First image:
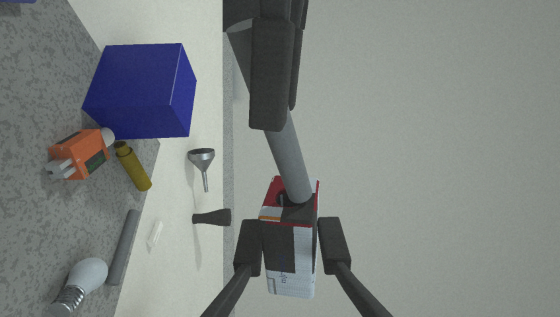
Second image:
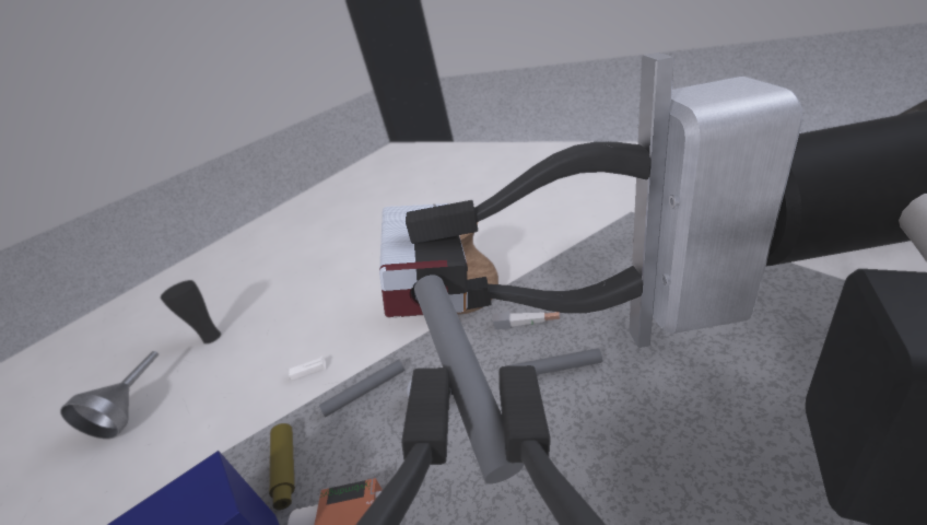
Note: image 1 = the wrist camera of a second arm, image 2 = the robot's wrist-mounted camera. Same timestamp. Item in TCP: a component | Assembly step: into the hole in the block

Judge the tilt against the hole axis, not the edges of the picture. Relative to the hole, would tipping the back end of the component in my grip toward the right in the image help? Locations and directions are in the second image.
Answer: No
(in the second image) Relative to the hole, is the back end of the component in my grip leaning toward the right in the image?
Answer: Yes
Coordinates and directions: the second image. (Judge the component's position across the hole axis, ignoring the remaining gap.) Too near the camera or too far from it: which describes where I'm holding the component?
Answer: Too near the camera.
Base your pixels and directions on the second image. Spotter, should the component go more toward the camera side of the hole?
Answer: No
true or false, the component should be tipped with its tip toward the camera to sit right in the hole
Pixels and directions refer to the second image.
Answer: false
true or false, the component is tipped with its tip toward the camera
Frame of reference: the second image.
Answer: true
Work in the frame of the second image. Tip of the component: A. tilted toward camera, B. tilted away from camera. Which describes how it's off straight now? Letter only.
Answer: A
